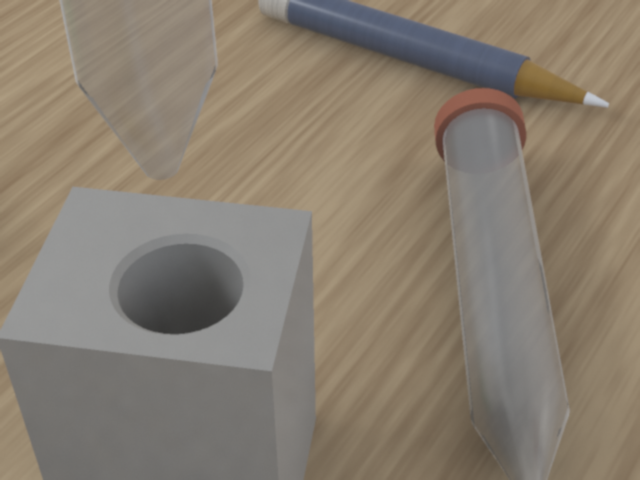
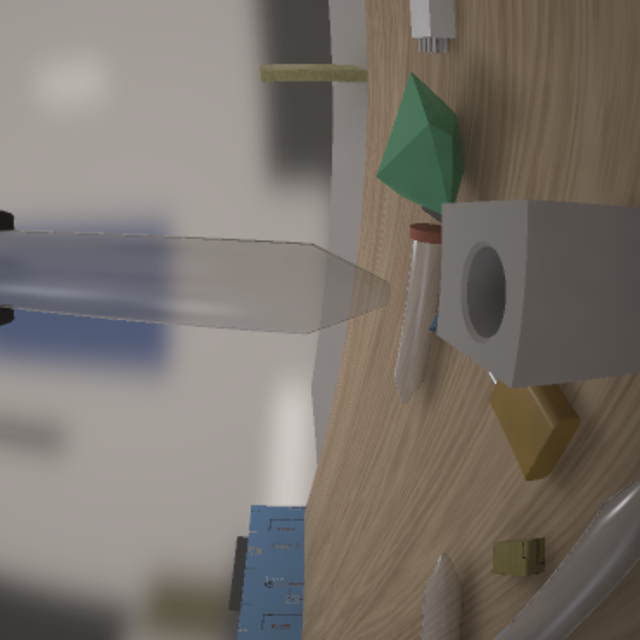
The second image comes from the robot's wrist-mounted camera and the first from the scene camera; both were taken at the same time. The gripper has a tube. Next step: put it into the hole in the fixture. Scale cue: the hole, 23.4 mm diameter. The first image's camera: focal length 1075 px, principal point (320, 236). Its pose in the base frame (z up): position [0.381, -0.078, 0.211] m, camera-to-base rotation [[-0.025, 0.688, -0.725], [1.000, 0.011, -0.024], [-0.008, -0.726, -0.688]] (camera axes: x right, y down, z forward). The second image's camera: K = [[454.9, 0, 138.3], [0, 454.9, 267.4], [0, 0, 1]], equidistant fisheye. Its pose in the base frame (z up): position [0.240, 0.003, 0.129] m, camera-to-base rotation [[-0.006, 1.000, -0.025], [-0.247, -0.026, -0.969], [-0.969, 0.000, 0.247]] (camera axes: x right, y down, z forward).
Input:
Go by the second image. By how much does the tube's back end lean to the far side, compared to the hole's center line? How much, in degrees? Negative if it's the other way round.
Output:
1
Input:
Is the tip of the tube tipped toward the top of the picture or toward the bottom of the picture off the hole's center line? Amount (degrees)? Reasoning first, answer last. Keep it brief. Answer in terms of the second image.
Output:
Tip at (387, 293)
50 mm back along its center line: (189, 281)
If it were straight, that would be at (188, 293)
The difference has a component of 12.0 px toward the top of the picture
At about 4.03 px/mm, that's 12.0 / 4.03 = 3.0 mm
Its back end leans asin(3.0 / 50) = 3° that way, so its tip points toward the bottom of the picture
Final answer: 3° down
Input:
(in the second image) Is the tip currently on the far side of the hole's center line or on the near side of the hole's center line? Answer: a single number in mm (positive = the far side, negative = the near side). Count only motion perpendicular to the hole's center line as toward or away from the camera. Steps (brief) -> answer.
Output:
The second image: tip at (387, 293), hole at (481, 292)
The first image: tip at (161, 169), hole at (179, 282)
Let g be the gap along the axis, d the offset away from the second image's camera, and s the offset downward in the second image
s ≈ 0.0 mm
In the second image it looks 23.9 mm out along the axis: 0.88 g + 0.48 d = 23.9
In the first image it looks -0.4 mm across the axis (right is positive): -0.98 d - 0.19 s = -0.4
Solving: g = 26.9 mm, d = 0.4 mm
Final answer: 0.4
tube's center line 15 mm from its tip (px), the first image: (150, 94)
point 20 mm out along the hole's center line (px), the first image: (168, 201)
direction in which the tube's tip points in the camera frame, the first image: [0.02, 0.77, 0.64]
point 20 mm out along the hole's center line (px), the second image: (414, 293)
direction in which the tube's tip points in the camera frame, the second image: [0.96, 0.06, -0.26]
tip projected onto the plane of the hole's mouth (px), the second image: (480, 292)
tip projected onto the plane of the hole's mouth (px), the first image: (177, 282)
